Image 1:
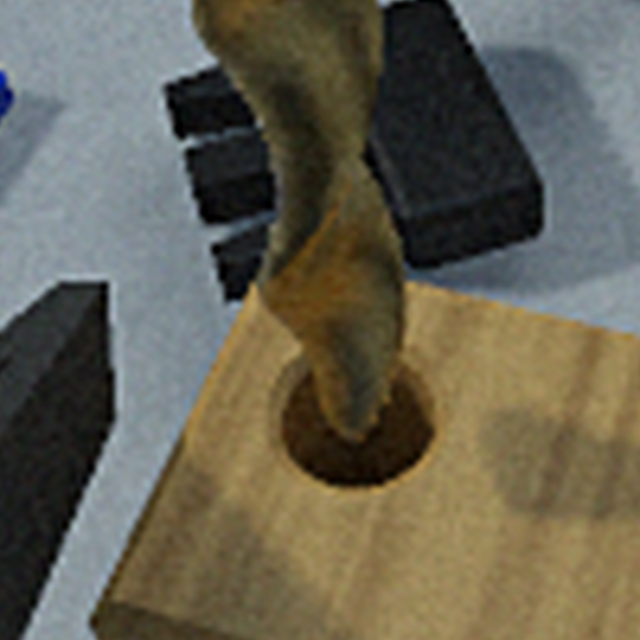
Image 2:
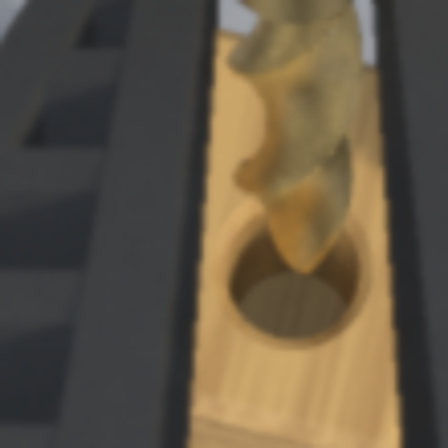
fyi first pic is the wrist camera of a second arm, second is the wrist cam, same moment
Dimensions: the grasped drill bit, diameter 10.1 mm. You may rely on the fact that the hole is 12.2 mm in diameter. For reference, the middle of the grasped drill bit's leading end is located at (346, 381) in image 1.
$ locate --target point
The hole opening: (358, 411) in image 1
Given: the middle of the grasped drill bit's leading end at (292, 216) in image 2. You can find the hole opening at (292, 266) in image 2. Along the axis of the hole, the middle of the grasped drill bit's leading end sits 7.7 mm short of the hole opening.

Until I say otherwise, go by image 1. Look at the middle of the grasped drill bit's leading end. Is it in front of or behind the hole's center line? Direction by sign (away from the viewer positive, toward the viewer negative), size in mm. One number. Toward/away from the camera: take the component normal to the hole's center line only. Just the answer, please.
-2.1
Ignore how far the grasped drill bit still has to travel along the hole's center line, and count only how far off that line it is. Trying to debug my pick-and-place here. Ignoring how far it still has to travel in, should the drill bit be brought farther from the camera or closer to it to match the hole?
Farther
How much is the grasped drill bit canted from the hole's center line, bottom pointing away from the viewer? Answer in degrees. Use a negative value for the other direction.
1
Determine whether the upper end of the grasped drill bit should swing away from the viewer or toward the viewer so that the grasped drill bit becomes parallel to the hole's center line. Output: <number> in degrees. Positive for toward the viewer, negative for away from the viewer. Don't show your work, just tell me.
-1
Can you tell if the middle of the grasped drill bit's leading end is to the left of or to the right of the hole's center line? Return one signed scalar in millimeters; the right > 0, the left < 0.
-0.5
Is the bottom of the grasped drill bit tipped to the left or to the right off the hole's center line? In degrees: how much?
0°
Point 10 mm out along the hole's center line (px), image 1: (347, 338)
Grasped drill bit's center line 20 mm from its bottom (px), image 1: (318, 212)
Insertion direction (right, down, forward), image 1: [0.02, 0.67, 0.74]
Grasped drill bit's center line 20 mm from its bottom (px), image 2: (293, 135)
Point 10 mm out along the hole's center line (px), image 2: (292, 233)
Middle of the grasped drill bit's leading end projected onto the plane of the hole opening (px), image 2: (292, 242)
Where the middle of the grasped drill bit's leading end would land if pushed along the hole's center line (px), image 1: (354, 436)
